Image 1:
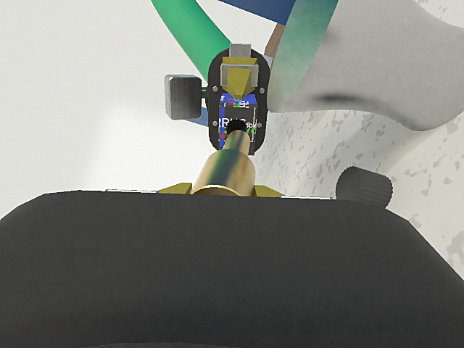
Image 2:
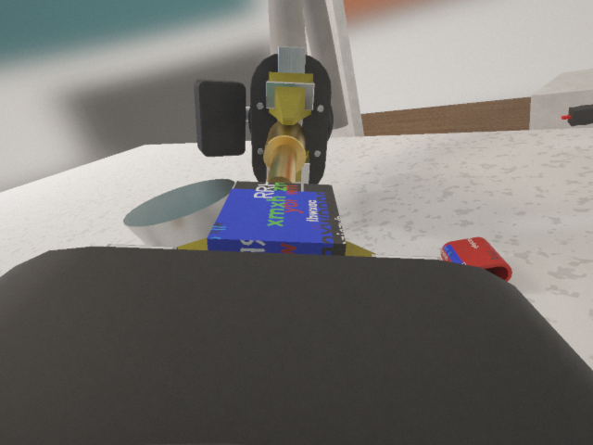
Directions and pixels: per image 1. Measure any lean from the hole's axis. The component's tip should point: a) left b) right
a
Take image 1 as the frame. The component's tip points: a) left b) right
b
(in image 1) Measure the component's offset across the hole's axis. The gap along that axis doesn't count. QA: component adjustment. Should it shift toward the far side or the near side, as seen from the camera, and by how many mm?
Far side, 1 mm
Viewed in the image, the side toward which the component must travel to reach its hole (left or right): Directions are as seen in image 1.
Left
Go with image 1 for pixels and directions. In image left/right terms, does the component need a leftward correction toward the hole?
Yes
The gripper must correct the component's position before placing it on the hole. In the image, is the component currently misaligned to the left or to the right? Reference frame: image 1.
To the right
